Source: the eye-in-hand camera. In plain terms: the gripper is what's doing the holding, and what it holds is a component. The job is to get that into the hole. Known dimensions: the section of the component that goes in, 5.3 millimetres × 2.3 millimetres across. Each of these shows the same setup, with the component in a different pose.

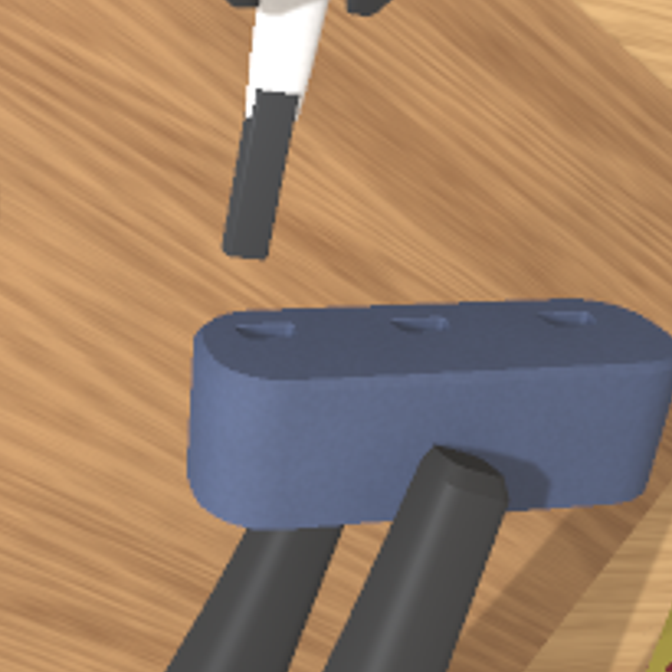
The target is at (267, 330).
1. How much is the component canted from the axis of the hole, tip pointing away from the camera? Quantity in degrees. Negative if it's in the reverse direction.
-2
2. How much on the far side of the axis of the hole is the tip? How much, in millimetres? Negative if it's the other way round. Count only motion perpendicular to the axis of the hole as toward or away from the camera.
11
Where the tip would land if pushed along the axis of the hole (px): (243, 287)

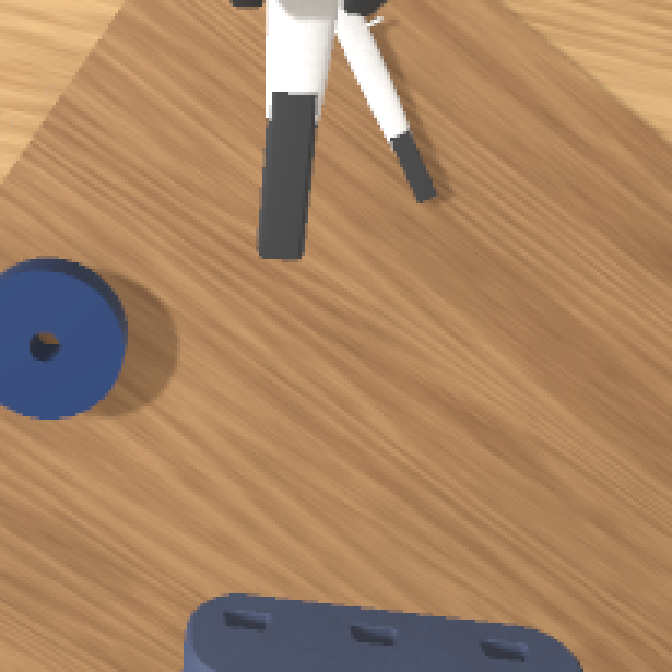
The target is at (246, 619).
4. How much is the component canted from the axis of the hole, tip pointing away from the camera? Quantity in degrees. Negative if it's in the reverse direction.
0
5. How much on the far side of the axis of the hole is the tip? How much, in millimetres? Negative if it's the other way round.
0
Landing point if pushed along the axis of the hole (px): (246, 619)

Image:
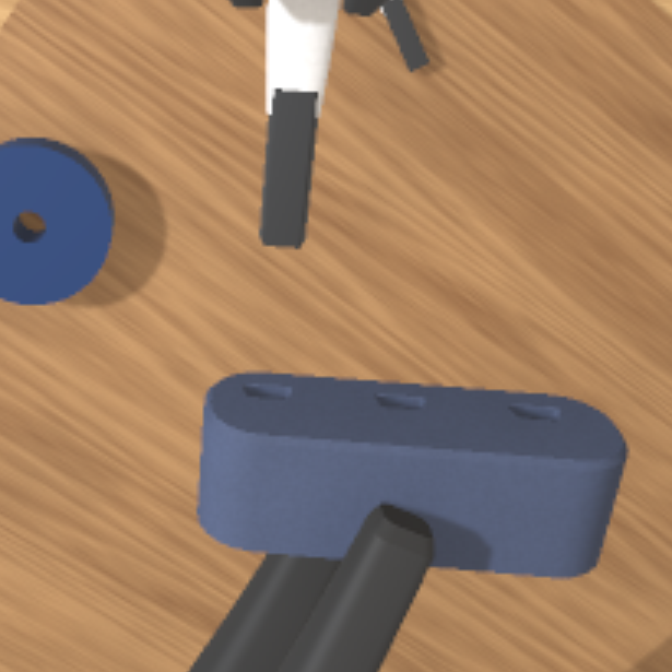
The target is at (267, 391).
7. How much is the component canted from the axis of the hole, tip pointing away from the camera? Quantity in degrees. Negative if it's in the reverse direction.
7
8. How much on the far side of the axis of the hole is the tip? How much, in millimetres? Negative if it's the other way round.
-4
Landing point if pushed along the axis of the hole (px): (266, 406)

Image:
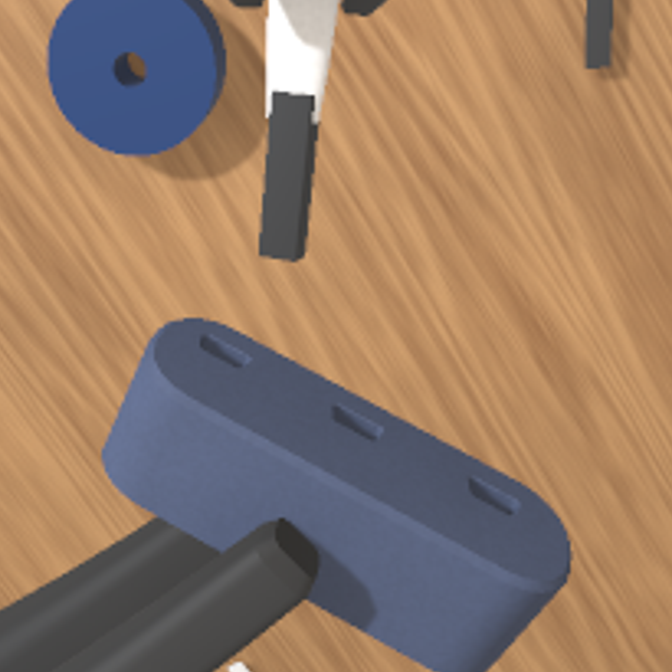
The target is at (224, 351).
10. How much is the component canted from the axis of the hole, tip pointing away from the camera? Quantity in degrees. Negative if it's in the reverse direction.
-6
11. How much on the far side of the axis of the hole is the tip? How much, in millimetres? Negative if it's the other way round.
5
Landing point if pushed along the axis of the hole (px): (240, 335)

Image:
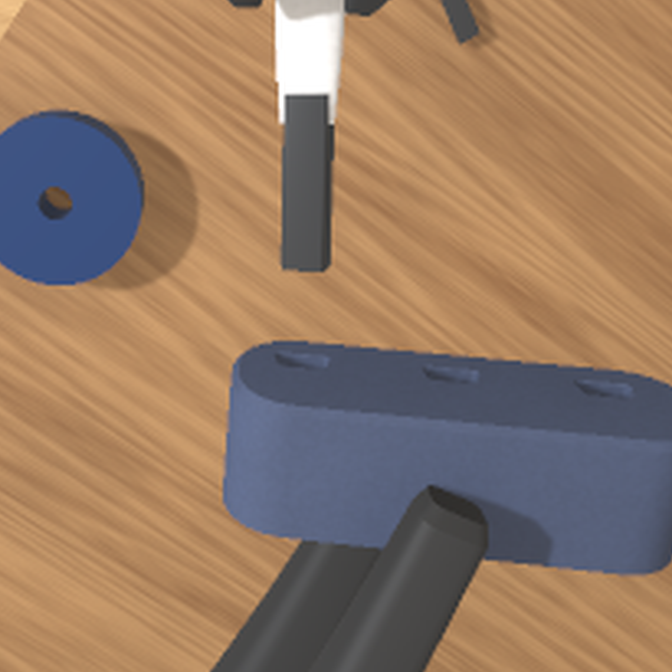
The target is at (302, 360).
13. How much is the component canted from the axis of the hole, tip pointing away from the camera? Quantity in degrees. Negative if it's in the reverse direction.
-8
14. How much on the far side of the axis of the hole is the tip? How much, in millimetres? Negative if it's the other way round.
-3
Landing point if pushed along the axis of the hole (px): (293, 372)

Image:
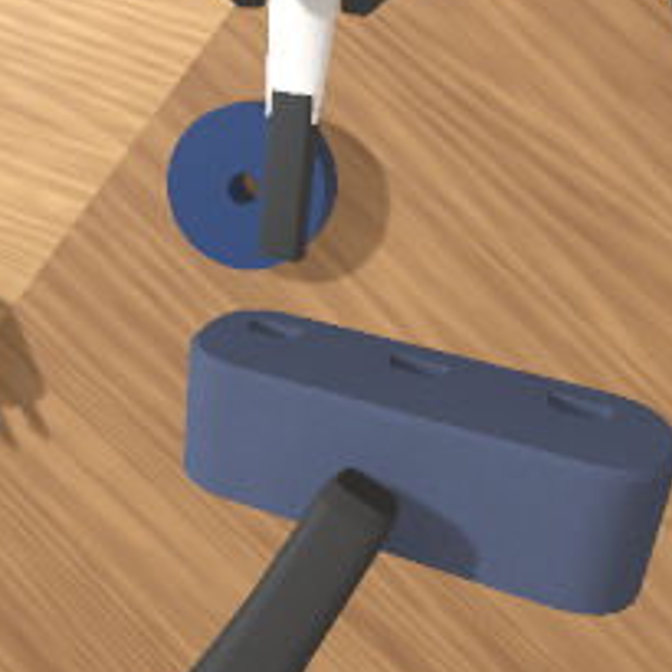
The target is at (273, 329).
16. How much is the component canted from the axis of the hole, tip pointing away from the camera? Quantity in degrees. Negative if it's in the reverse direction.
0
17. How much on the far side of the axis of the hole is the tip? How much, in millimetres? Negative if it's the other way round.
0
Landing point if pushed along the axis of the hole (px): (273, 329)

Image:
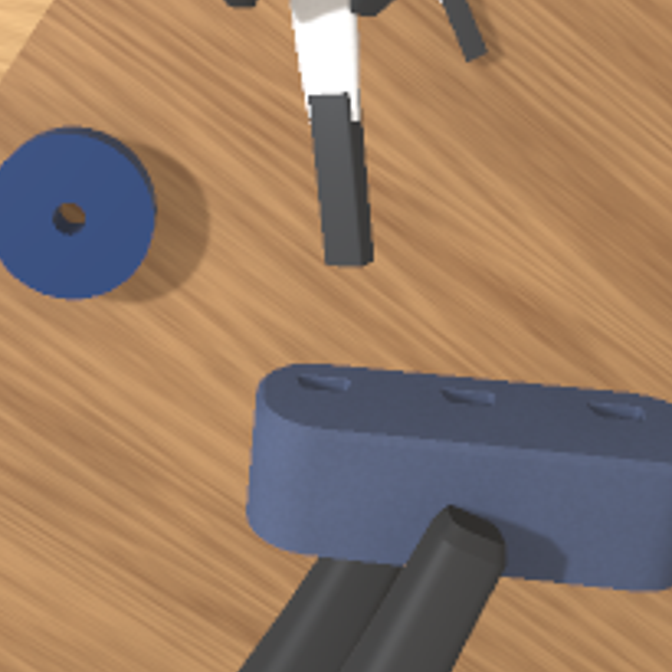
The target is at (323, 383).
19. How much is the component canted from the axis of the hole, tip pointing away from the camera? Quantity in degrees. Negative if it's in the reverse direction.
-4
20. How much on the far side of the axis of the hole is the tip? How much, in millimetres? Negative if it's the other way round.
-4
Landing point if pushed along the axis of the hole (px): (331, 399)

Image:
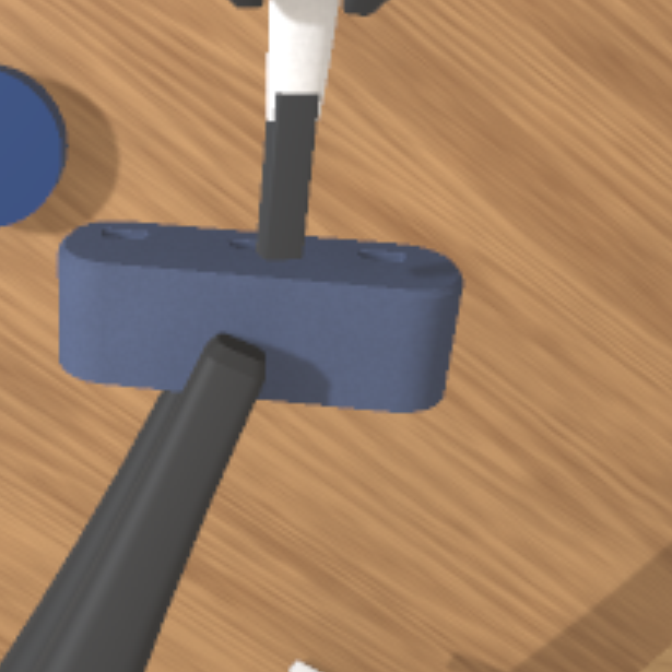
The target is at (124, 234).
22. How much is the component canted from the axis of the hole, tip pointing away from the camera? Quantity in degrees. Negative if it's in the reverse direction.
0
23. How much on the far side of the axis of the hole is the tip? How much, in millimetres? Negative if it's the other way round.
-20
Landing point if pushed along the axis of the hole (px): (276, 304)
